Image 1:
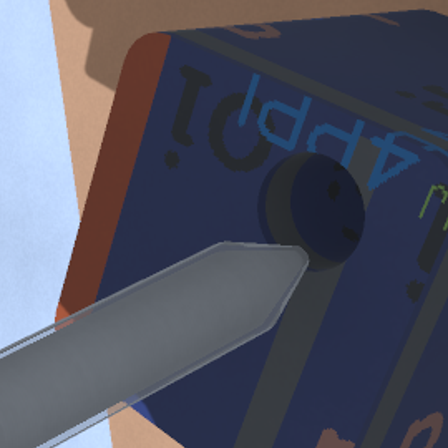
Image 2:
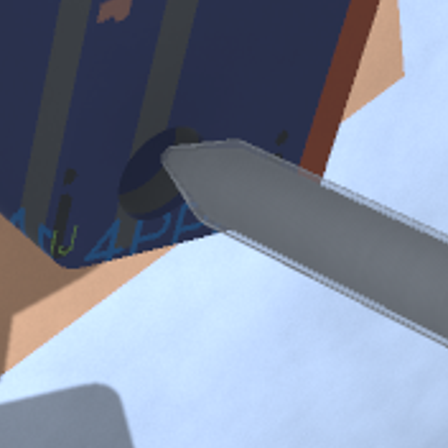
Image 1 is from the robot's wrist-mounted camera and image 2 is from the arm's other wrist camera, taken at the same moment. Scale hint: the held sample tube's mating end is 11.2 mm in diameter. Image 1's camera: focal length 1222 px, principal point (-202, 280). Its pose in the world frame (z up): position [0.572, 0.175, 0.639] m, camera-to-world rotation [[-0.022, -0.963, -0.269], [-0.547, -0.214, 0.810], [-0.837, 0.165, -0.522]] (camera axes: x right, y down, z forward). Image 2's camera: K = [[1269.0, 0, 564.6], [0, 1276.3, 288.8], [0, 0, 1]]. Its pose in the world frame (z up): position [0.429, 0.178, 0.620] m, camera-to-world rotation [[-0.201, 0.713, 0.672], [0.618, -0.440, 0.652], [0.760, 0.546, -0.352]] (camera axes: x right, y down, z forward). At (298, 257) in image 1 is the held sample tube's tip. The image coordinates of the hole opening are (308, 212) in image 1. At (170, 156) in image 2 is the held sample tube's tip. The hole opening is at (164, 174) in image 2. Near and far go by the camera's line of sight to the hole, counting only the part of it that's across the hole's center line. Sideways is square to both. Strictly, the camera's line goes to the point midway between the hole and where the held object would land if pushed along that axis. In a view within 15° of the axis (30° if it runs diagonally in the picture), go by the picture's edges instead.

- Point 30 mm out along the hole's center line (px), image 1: (129, 251)
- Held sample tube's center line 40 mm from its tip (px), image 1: (38, 391)
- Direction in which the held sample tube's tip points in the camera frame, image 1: [0.84, -0.35, 0.42]
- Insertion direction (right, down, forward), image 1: [0.84, -0.16, 0.52]
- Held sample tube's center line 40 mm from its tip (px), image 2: (409, 272)
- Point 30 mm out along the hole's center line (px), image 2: (323, 301)
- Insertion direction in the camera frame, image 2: [-0.76, -0.55, 0.35]
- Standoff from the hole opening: 2.4 mm
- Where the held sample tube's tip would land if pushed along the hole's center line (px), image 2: (158, 146)
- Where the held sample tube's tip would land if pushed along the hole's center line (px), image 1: (311, 254)
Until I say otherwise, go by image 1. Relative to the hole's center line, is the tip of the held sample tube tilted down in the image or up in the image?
Up
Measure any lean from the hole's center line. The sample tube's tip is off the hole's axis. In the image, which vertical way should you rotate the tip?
Down
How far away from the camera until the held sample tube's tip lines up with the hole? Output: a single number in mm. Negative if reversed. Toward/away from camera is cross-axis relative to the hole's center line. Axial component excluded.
-1.0
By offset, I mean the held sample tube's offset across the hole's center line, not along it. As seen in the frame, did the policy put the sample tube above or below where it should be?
Below
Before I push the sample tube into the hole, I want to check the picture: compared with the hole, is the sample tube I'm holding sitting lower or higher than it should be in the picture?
lower
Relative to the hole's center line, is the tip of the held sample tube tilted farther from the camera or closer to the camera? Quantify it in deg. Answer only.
Closer, 7°
